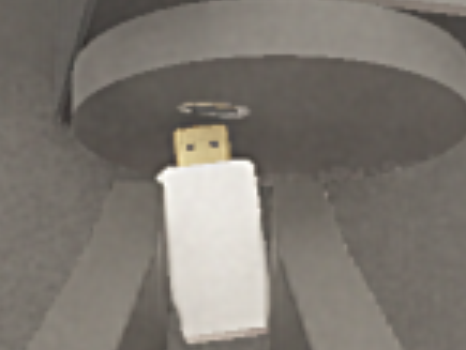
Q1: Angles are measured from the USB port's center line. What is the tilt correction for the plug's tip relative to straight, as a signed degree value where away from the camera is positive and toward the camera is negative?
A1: -5°
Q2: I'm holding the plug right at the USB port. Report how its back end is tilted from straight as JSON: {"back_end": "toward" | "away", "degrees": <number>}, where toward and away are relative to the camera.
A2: {"back_end": "toward", "degrees": 5}
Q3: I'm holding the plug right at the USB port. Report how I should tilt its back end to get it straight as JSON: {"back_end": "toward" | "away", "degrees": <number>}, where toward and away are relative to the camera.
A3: {"back_end": "away", "degrees": 5}
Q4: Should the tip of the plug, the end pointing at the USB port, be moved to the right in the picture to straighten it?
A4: Yes
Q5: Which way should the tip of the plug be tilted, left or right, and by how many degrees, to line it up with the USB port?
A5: Right, 7 degrees
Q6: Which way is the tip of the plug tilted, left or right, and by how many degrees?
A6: Left, 7 degrees
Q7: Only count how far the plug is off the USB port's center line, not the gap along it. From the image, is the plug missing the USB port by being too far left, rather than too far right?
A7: Yes
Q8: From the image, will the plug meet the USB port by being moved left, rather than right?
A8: No
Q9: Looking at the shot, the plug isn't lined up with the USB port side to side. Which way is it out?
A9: Left
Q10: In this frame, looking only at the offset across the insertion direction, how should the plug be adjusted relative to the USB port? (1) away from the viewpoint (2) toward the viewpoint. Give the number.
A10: 2
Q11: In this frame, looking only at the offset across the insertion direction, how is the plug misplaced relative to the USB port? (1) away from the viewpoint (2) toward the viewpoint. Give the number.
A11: 1
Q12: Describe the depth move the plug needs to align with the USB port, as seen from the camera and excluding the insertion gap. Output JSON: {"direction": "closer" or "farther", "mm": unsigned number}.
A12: {"direction": "closer", "mm": 4}
